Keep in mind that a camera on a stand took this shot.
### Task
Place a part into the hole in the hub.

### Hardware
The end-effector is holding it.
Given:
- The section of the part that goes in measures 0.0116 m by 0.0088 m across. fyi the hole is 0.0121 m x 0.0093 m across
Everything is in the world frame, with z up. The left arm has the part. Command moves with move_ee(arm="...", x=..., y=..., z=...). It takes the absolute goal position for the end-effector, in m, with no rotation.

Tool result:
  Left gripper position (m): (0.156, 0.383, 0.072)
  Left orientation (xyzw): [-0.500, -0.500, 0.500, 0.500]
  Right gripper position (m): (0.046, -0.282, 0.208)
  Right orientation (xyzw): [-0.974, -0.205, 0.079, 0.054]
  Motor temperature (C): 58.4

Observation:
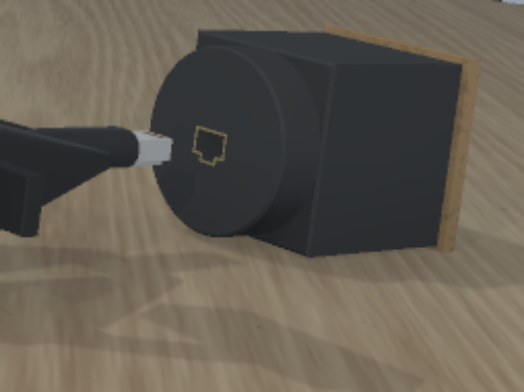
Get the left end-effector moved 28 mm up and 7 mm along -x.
move_ee(arm="left", x=0.149, y=0.383, z=0.100)
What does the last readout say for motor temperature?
58.4 C
